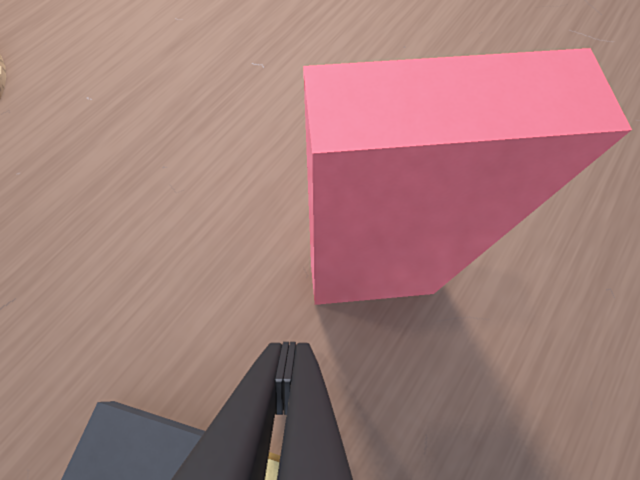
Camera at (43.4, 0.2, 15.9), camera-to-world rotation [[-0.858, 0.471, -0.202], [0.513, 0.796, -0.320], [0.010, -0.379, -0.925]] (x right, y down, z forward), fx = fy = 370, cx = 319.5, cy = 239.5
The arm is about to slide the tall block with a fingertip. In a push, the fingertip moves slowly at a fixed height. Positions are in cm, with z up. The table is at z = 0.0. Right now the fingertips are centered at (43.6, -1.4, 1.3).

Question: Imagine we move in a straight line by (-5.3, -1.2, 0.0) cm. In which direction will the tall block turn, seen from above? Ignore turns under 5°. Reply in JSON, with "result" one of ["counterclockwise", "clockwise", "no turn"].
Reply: {"result": "clockwise"}

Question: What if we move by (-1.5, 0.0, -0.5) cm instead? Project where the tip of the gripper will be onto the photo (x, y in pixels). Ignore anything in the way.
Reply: (324, 336)
